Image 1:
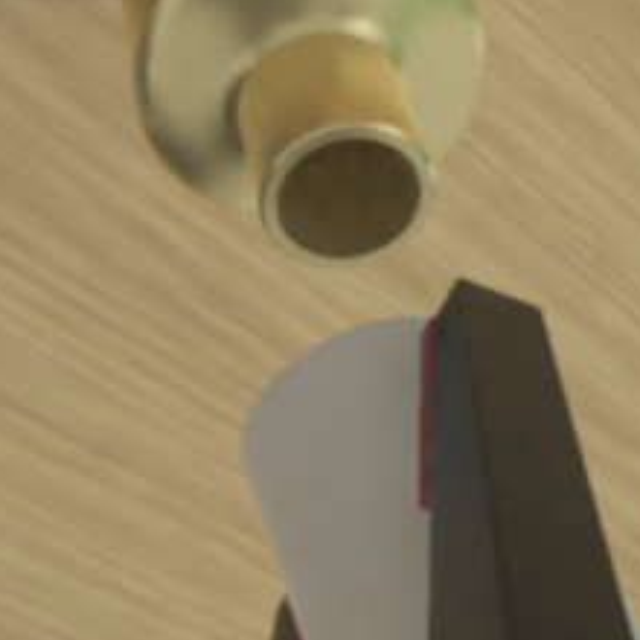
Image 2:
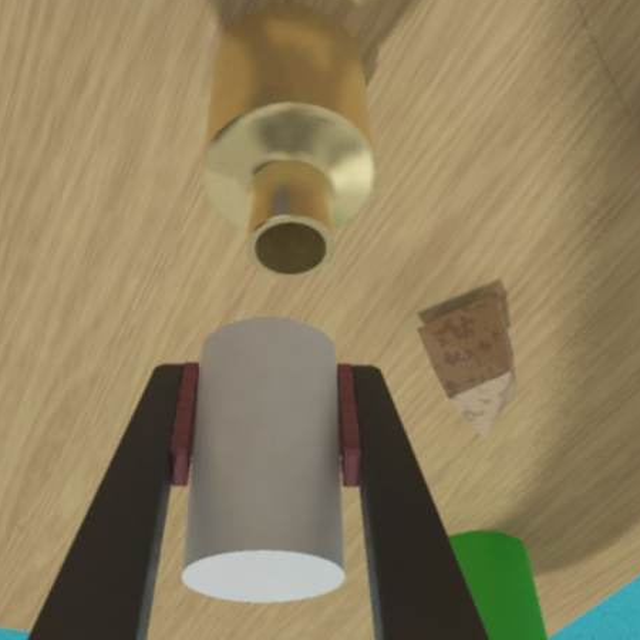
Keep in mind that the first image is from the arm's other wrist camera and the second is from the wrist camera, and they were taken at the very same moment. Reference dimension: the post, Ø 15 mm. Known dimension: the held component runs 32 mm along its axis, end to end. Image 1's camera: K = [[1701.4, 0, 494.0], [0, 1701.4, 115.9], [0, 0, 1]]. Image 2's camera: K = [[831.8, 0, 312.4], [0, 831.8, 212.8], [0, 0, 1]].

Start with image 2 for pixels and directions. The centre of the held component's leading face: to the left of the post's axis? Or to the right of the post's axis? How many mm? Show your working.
Leading end at [268, 353], post at [290, 249]
Gap along the axis ≈ 23.6 mm
Pushed straight on, it lands at [270, 244]
Its miss has a component of 20.3 px to the left
Scale that way ≈ 5.88 px/mm
Offset = 20.3 / 5.88 = 3.5 mm
So: left, 3.5 mm
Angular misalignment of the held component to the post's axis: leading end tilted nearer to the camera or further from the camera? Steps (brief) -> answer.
If it were straight, the held component would be seen about 50° from end-on
It's seen about 59° from end-on
Its tail end leans 59 - 50 = 9° further from the camera, so its leading end points nearer to the camera
So: nearer
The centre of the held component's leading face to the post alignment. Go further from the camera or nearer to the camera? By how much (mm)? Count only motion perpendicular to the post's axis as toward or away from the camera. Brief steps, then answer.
Image 2: leading end at [268, 353], post at [290, 249]
Image 1: leading end at [372, 418], post at [349, 199]
Let g be the gap along the axis, d the offset away from image 2's camera, and s the offset to the right in image 2
s ≈ -3.5 mm
In image 2 it looks 15.4 mm out along the axis: 0.68 g + 0.73 d + 0.01 s = 15.4
In image 1 it looks -2.8 mm across the axis (right is positive): 0.81 d + 0.58 s = -2.8
Solving: g = 23.7 mm, d = -1.0 mm
So: further, 1.0 mm
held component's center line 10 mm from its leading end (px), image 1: [418, 520]
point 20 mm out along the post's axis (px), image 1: [394, 353]
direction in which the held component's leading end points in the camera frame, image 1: [-0.36, -0.57, 0.74]
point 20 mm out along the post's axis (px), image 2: [291, 338]
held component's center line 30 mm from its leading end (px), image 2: [264, 562]
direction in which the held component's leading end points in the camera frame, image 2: [-0.01, -0.76, 0.65]
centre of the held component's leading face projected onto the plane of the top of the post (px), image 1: [322, 229]
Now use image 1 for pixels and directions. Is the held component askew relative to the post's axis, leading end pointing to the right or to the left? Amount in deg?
left, 7°
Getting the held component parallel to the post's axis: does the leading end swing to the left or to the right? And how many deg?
right, 7°
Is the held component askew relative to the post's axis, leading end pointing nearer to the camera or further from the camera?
nearer
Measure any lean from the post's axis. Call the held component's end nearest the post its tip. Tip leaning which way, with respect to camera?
Toward the camera.
